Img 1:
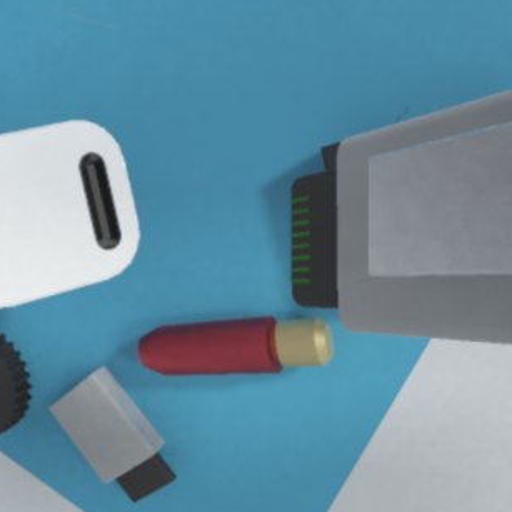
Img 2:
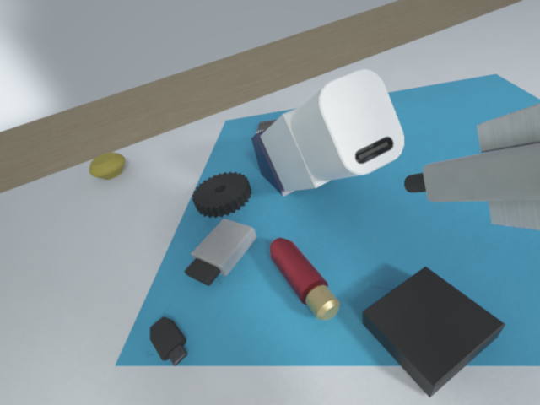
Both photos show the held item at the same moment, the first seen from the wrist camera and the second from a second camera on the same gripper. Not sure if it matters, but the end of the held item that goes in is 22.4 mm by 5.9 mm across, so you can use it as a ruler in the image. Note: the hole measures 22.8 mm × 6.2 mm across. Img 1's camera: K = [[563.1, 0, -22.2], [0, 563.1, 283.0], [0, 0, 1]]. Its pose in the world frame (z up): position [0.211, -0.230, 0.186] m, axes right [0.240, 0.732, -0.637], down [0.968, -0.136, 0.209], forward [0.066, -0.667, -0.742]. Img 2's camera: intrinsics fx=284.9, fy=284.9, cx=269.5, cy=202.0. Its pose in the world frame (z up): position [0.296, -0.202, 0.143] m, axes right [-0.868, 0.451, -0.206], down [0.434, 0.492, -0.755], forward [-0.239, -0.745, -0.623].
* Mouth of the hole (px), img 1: (100, 201)
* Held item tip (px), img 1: (304, 241)
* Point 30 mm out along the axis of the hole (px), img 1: (177, 178)
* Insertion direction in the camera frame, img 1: [-0.27, 0.00, 0.96]
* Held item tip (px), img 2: (430, 179)
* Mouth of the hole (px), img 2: (374, 150)
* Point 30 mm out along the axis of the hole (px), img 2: (422, 136)
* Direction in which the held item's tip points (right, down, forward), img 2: [-0.27, 0.02, 0.96]
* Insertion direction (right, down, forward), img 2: [-0.27, 0.00, 0.96]
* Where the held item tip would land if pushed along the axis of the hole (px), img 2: (358, 186)
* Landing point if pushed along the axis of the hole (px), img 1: (159, 254)
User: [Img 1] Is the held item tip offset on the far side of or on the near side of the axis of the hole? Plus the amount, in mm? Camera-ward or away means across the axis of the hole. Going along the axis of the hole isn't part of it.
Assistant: Far side, 13.3 mm
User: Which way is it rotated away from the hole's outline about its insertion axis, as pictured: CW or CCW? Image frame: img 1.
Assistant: CW
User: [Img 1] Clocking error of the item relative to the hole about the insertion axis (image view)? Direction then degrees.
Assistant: CW 14.4 deg
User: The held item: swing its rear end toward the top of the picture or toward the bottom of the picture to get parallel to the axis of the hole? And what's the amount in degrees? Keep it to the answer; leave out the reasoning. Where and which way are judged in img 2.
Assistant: Down, 1.0 degrees
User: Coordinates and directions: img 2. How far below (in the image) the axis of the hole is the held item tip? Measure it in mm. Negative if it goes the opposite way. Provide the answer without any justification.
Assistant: 15.8
